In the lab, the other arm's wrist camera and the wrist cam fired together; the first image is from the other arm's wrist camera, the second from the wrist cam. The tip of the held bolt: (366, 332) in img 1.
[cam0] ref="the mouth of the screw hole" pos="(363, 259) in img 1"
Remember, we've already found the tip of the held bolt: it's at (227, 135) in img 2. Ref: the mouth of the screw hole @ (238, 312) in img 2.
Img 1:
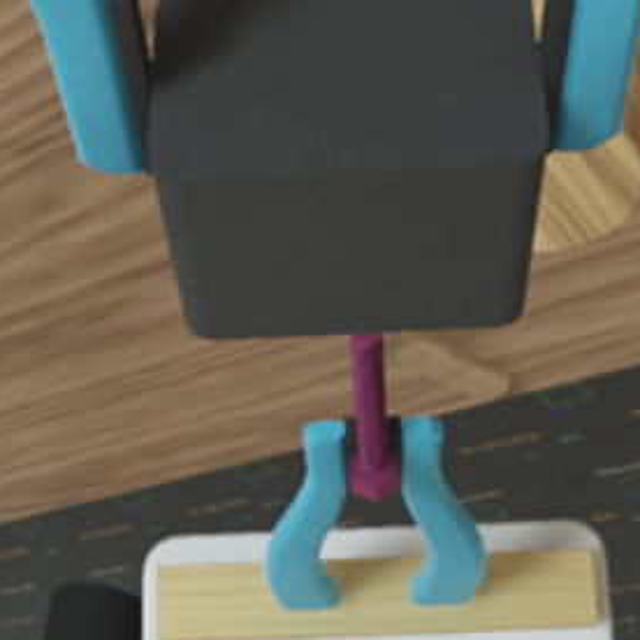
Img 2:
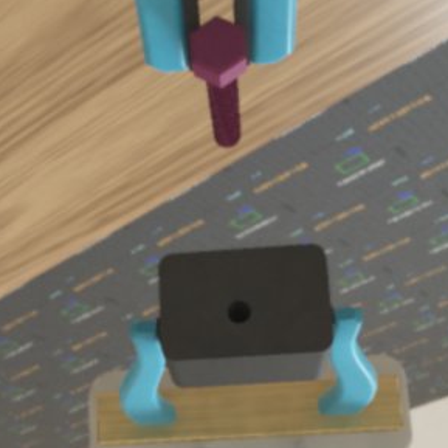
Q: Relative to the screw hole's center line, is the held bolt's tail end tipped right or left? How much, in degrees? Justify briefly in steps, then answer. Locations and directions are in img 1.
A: Tip at (366, 332)
30 mm back along its center line: (374, 468)
If it were straight, that would be at (369, 446)
The difference has a component of 4.4 px right
At about 6.03 px/mm, that's 4.4 / 6.03 = 0.7 mm
Its tail end leans asin(0.7 / 30) = 1° that way, so its tip points left
Answer: 1° right
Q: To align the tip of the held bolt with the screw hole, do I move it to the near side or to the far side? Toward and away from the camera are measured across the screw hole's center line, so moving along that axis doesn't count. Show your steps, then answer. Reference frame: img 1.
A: Img 1: tip at (366, 332), screw hole at (363, 259)
Img 2: tip at (227, 135), screw hole at (238, 312)
Let g be the gap along the axis, d the offset away from img 1's camera, and s the offset to the right in img 1
s ≈ 0.1 mm
In img 1 it looks 10.2 mm out along the axis: 0.65 g - 0.76 d = 10.2
In img 2 it looks 31.7 mm out along the axis: 0.33 g + 0.94 d - 0.03 s = 31.7
Solving: g = 39.1 mm, d = 20.0 mm
Answer: Near side
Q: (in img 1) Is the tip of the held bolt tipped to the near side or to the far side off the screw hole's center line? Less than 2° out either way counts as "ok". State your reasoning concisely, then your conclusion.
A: Tip at (366, 332)
30 mm back along its center line: (374, 468)
If it were straight, that would be at (369, 446)
The difference has a component of 23.7 px to the near side
At about 5.15 px/mm, that's 23.7 / 5.15 = 4.6 mm
Its tail end leans asin(4.6 / 30) = 9° that way, so its tip points to the far side
Answer: Far side
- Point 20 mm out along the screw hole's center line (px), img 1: (366, 368)
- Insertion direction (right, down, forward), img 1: [-0.04, -0.42, -0.91]
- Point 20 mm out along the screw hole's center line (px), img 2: (237, 277)
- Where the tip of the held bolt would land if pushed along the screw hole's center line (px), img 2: (232, 227)
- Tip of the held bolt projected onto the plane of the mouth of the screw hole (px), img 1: (360, 126)
